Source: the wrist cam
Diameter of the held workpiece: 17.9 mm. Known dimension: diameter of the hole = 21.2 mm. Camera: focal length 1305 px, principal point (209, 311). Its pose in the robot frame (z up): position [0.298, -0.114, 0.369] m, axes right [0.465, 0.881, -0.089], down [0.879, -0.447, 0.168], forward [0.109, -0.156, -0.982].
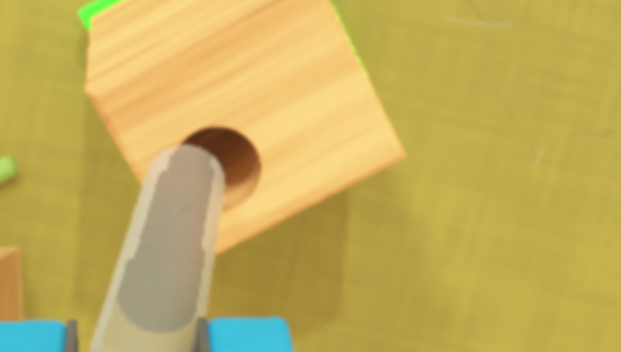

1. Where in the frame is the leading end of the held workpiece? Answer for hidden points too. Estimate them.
(185, 182)

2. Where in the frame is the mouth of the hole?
(216, 169)

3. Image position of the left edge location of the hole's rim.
(171, 177)

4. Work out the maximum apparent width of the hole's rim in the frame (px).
91 px

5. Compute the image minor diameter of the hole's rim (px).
86 px

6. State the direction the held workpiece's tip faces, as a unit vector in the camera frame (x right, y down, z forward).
[0.06, -0.41, 0.91]

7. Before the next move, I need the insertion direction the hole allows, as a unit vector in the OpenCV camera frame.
[-0.06, -0.44, 0.90]

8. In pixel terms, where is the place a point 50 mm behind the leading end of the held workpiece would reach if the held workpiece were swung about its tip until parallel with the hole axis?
(198, 273)

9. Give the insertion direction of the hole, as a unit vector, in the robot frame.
[-0.32, 0.00, -0.95]

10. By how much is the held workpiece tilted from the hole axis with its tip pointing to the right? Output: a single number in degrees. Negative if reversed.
+7

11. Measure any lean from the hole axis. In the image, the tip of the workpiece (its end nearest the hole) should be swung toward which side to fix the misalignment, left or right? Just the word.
left

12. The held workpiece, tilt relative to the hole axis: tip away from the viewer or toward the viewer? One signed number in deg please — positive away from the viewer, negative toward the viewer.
+3

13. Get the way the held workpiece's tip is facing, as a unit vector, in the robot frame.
[-0.23, 0.09, -0.97]

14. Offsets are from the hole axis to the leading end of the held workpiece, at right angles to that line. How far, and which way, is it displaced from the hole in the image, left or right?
7.3 mm left

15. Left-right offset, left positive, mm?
7.3 mm

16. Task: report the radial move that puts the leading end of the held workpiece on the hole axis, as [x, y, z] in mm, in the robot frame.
[3.2, 6.6, -1.1]

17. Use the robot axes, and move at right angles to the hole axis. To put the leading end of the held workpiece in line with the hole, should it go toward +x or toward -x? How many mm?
+x, 3.2 mm
